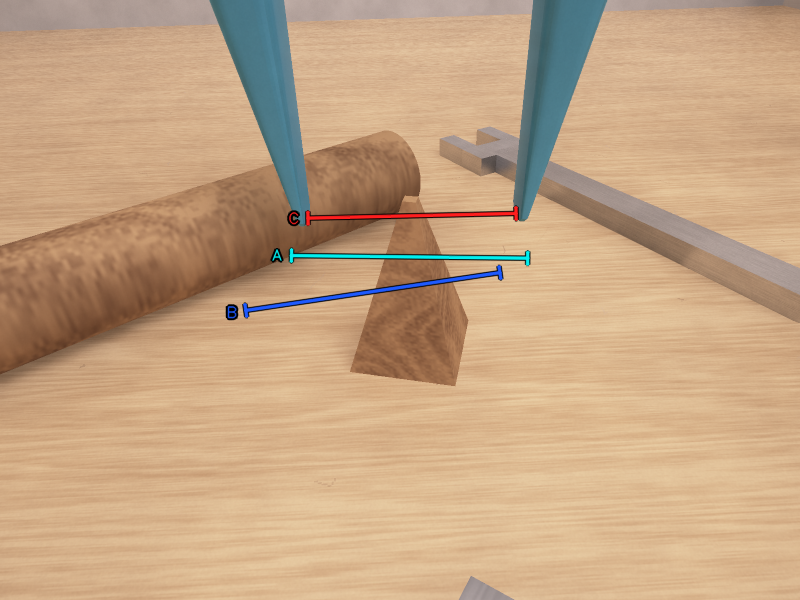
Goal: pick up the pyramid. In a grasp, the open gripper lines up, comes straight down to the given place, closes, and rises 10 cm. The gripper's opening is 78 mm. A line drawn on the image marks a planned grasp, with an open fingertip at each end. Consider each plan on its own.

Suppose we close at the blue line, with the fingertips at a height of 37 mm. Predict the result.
A finger catches its edge, and pushes it aside.

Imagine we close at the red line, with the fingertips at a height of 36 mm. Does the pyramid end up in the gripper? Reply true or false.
false
